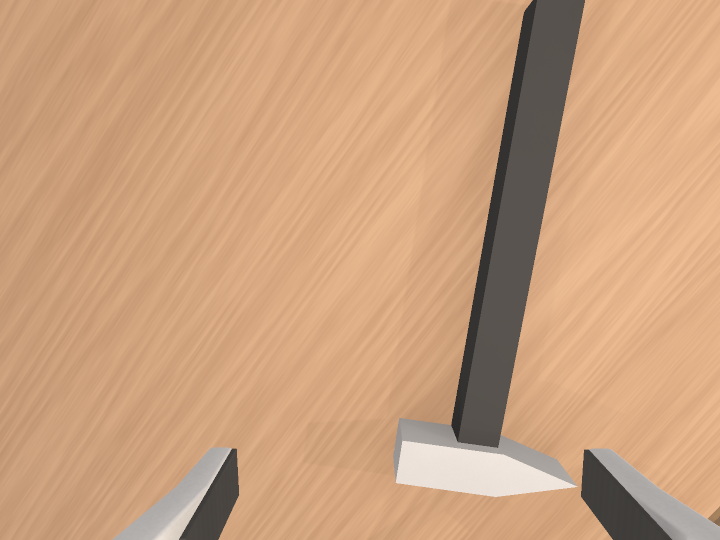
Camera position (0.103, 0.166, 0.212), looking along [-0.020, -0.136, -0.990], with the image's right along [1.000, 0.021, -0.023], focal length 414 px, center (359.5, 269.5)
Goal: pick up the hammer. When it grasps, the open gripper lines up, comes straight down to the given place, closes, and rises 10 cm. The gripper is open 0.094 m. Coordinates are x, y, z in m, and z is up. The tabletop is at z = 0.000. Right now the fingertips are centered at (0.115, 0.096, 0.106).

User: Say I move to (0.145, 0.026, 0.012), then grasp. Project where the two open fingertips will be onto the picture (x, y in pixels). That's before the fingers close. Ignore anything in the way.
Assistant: (353, 486) and (534, 487)

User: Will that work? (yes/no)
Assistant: no

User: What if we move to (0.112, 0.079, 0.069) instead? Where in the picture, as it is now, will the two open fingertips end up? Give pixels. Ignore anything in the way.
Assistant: (260, 452) and (515, 453)

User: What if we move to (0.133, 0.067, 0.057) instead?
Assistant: (320, 463) and (556, 464)

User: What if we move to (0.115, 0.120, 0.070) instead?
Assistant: (269, 344) and (535, 343)

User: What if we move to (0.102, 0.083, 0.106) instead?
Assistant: (193, 513) and (530, 515)

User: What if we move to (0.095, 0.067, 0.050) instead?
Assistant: (232, 450) and (456, 451)

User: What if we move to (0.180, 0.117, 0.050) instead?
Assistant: (442, 341) and (681, 341)
